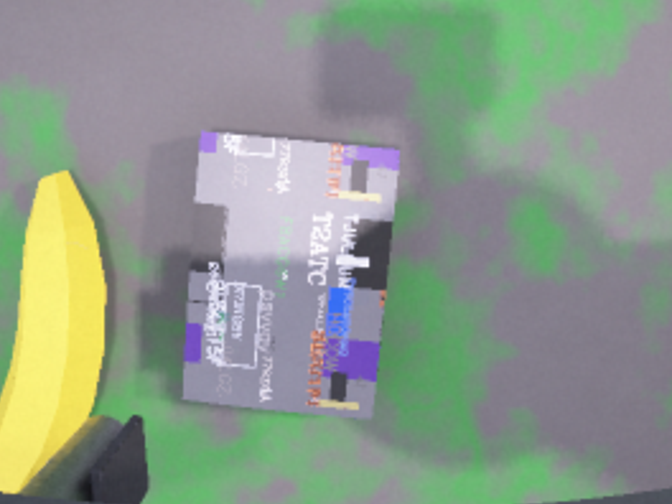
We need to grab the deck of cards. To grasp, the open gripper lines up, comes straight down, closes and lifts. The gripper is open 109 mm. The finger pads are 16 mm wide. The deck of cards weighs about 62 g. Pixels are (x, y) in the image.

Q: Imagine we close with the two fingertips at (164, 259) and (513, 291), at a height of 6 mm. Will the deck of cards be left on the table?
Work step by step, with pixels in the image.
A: Way in: clear.
The fingers overlap it by 10 mm from their tips.
Width at the pads: 57 mm
Once gripped, the pads press on it head-on.
Weight: about 62 g
Center of mass: (289, 275), 0 mm horizontally from the middle of where it's gripped
The pads can hold that.
Answer: No.
